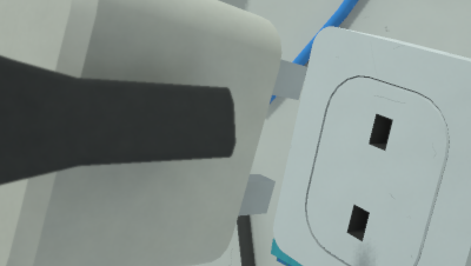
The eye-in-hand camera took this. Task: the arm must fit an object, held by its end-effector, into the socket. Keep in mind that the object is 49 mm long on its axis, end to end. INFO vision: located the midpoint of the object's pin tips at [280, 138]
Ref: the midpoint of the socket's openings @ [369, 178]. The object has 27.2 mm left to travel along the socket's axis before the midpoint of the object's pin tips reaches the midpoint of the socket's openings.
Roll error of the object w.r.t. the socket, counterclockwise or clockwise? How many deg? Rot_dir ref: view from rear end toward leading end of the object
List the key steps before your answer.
Across its leading end, its midline runs from [260, 209] to [301, 65]
Matched to the socket, that would run from [259, 208] to [302, 65]
So it's rolled about 1° counterclockwise
=> Counterclockwise, 1 degree

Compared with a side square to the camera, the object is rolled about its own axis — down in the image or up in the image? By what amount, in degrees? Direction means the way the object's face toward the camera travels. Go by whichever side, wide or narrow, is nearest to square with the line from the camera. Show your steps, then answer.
Across its leading end, its midline runs from [260, 209] to [301, 65]
Square to the camera, that would run from [273, 213] to [288, 63]
So it's rolled about 13° down in the image
=> Down, 13 degrees

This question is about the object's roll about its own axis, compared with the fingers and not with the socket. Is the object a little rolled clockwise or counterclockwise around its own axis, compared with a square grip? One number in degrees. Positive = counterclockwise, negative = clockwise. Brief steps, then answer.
Across its leading end, its midline runs from [260, 209] to [301, 65]
Square in the fingers, that would run from [280, 214] to [281, 64]
So it's rolled about 20° clockwise
=> -20

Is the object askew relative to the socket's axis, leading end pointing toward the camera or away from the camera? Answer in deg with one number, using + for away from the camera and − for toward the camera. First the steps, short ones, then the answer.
Leading end at [280, 138]
10 mm back along its center line: [243, 134]
If it were straight, that would be at [237, 139]
The difference has a component of 5.2 px toward the camera
At about 3.66 px/mm, that's 5.2 / 3.66 = 1.4 mm
Its rear end leans asin(1.4 / 10) = 8° that way, so its leading end points away from the camera
=> 8

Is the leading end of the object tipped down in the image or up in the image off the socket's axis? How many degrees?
Down, 4 degrees

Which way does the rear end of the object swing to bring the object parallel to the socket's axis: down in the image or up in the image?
Down

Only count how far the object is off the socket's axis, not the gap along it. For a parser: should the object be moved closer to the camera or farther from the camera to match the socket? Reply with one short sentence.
It should be moved farther from the camera.

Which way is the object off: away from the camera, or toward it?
toward
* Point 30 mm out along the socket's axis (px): [268, 190]
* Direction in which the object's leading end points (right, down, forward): [0.54, 0.09, 0.84]
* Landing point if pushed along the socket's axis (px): [370, 135]
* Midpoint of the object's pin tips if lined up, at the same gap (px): [279, 189]
